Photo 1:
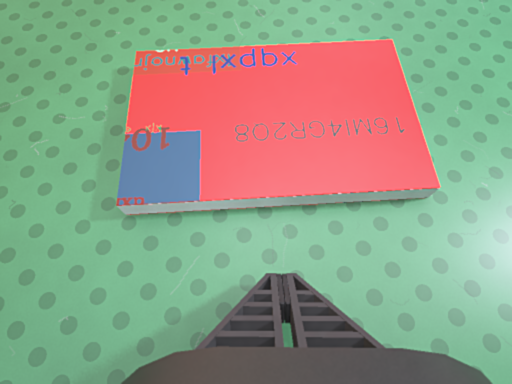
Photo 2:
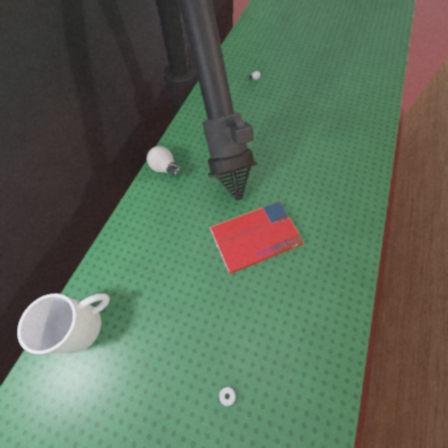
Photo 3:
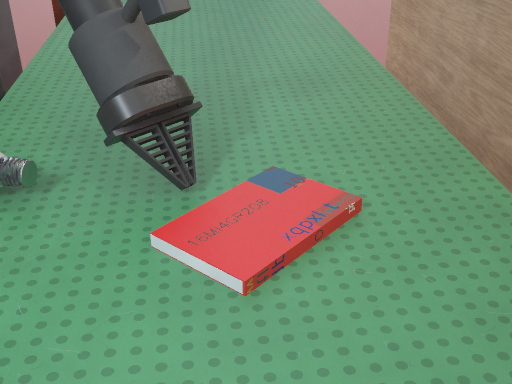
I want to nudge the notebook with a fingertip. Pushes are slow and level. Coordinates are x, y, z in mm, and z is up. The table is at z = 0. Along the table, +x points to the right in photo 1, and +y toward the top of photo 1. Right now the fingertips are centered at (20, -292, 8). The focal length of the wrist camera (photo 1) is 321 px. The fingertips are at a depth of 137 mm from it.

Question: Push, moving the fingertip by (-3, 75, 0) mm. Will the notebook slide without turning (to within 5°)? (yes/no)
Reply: yes

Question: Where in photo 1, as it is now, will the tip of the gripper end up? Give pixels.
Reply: (271, 135)

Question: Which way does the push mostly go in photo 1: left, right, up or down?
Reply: up
